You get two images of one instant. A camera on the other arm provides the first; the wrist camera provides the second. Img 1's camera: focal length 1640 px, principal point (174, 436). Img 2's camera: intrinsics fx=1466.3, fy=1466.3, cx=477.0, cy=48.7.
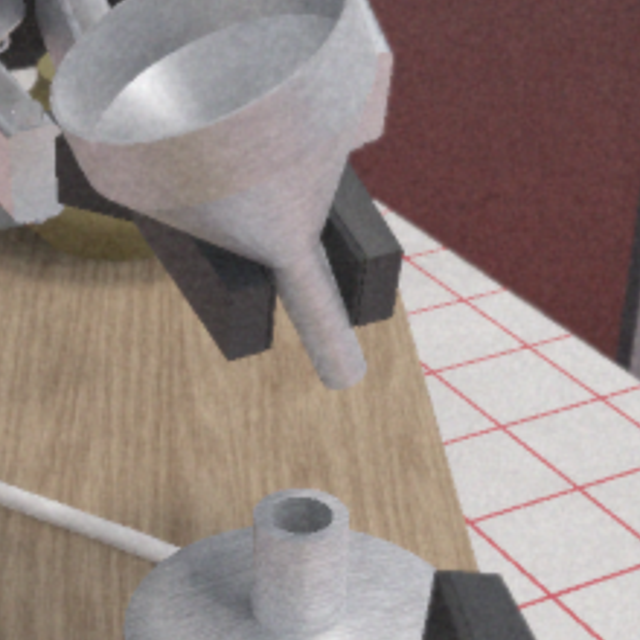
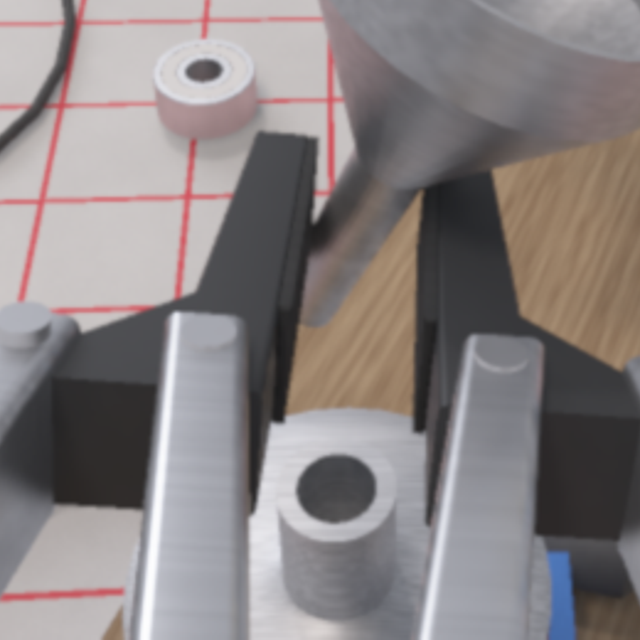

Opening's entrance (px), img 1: (301, 515)
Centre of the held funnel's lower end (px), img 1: (343, 372)
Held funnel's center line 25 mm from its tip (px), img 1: (287, 244)
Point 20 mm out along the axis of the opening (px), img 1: (304, 406)
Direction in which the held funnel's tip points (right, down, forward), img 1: [0.37, 0.67, 0.64]
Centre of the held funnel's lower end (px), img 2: (306, 303)
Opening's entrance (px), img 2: (336, 488)
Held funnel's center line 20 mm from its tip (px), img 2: (375, 188)
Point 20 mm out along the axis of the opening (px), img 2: (333, 387)
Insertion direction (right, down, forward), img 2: [-0.04, 0.77, 0.63]
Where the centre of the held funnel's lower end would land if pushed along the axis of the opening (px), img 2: (313, 448)
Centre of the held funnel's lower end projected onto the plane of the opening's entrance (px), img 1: (336, 529)
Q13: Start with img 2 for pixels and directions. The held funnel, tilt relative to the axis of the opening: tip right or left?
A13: Left
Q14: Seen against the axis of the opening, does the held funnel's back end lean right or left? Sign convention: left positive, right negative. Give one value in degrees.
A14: -24
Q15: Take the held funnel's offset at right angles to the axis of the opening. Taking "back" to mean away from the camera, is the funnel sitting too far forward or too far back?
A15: too far back
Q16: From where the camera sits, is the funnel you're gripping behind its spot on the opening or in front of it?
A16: Behind
